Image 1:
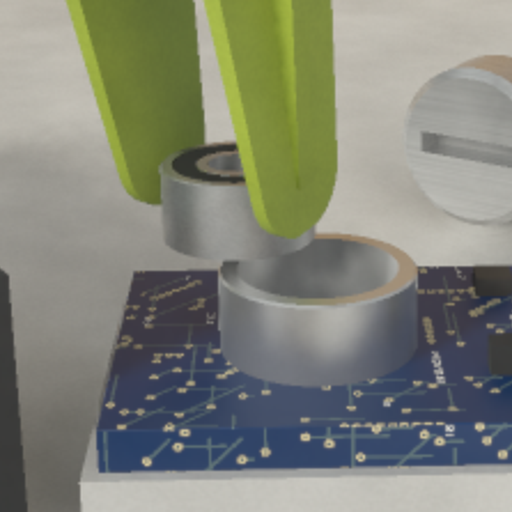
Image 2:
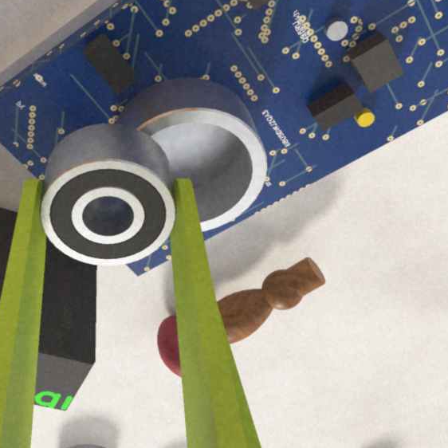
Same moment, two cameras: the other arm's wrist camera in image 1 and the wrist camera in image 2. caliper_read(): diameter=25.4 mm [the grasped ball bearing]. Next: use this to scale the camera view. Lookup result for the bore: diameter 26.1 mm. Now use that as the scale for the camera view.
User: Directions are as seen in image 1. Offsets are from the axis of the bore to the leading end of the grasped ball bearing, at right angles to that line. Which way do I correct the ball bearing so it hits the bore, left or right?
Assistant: right

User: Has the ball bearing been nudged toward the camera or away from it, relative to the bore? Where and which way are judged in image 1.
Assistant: Away from it

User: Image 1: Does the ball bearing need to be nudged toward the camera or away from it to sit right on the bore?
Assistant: Toward it
